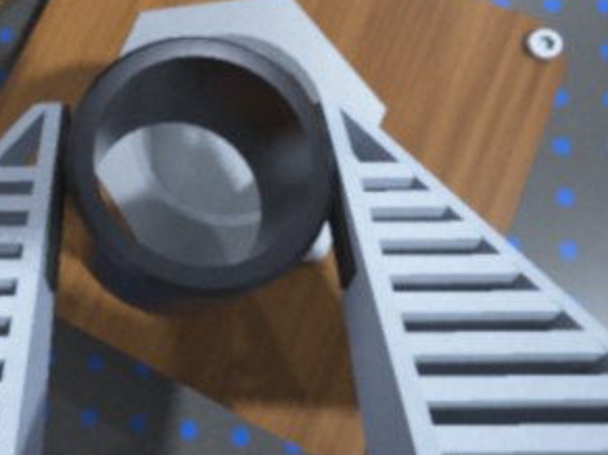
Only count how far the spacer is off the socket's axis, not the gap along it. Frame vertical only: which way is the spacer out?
Toward the bottom
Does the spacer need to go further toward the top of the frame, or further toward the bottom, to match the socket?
Further toward the top
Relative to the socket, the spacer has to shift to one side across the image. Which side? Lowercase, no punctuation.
right
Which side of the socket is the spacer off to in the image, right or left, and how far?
Left, 7 mm
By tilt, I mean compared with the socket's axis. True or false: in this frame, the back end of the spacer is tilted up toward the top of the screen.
True
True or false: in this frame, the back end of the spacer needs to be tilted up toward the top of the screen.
False
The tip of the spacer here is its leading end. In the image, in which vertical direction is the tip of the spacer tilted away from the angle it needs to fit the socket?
Down
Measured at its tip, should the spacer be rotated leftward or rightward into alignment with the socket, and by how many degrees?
Rightward, 16.3°
